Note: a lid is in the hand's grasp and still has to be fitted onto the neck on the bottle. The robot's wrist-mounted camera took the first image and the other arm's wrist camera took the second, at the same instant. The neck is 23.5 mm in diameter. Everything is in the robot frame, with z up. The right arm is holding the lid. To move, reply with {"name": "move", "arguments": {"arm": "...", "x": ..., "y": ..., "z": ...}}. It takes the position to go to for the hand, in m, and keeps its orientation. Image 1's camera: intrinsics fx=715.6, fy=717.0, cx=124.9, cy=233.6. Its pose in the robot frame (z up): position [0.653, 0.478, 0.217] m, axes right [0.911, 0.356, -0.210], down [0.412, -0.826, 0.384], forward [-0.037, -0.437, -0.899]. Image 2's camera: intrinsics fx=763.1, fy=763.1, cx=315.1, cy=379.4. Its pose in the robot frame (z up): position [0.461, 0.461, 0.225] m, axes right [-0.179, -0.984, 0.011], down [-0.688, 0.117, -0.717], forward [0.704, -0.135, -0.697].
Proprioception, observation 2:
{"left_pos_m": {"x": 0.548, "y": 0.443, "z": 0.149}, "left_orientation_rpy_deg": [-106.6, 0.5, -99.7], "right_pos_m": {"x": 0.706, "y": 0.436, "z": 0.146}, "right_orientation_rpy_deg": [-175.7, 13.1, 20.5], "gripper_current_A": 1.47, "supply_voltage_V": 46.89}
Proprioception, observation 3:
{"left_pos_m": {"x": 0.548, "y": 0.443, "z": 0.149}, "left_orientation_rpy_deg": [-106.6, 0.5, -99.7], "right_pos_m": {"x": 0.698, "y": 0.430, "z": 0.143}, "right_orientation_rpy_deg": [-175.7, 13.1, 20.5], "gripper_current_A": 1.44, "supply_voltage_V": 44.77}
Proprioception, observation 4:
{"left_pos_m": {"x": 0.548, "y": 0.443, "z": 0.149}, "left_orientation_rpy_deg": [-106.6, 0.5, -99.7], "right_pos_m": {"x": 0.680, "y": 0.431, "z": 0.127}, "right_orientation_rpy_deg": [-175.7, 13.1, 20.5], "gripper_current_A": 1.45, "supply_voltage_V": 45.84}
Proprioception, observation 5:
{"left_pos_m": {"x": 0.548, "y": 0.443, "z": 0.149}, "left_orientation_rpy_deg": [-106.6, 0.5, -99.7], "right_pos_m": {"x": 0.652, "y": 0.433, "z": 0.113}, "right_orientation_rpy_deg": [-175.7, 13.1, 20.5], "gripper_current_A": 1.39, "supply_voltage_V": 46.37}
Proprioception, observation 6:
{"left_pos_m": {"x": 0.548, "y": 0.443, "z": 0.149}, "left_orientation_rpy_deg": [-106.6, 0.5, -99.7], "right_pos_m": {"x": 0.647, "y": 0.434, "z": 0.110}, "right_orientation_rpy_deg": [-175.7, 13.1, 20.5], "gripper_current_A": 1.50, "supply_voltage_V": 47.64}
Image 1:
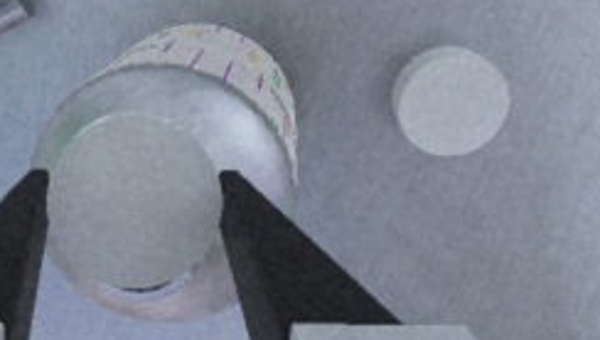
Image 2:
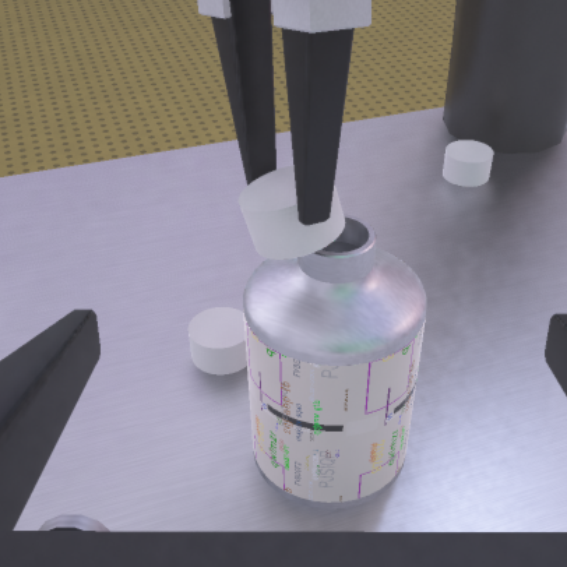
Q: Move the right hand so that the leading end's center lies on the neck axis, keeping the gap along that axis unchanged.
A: {"name": "move", "arguments": {"arm": "right", "x": 0.651, "y": 0.422, "z": 0.110}}
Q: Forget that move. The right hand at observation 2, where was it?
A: {"x": 0.706, "y": 0.436, "z": 0.146}
